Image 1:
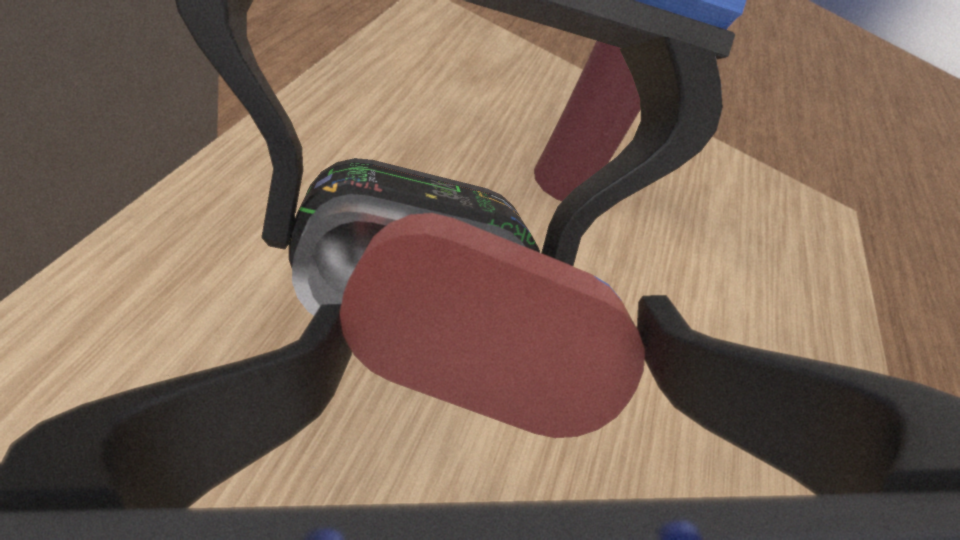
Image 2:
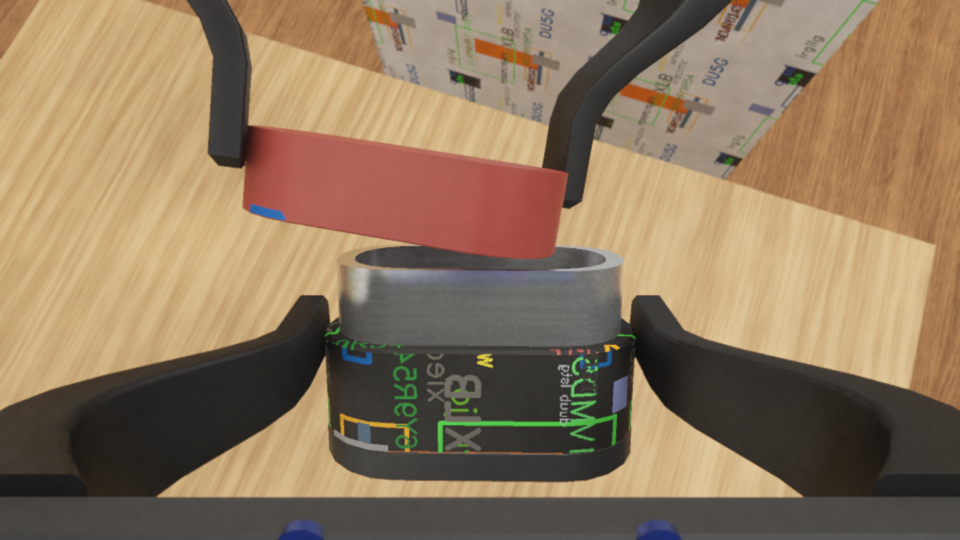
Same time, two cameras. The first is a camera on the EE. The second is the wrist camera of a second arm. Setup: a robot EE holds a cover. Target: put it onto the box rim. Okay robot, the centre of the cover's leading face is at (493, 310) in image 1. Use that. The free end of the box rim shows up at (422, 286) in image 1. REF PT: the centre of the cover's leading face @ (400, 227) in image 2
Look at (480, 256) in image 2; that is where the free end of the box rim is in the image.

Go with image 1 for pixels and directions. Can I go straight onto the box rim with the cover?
Not yet. Swing the cover's back end 8 degrees right and 4 degrees to the far side, pivoting on its leading end. Twist it 7 degrees counterclockwise, as seen from its back end. Move the cover 14.5 mm left and 7.3 mm to the near side. Then push it straight on.

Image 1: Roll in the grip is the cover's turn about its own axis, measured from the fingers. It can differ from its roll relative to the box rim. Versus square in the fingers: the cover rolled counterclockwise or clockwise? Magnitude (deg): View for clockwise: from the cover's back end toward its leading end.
clockwise, 25 degrees

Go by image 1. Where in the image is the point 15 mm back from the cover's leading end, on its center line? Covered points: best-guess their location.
(494, 340)

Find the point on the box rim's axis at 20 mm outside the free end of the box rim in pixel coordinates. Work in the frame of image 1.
(426, 326)

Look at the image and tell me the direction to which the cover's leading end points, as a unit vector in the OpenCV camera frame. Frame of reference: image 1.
[0.01, -0.34, 0.94]

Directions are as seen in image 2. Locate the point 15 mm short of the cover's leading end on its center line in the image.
(409, 153)

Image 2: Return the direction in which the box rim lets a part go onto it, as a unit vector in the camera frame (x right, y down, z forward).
[0.00, 0.98, 0.21]

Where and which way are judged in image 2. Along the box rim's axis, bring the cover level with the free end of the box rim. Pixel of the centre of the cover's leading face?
(401, 256)

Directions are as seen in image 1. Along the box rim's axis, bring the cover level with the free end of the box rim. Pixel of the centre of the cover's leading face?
(489, 299)
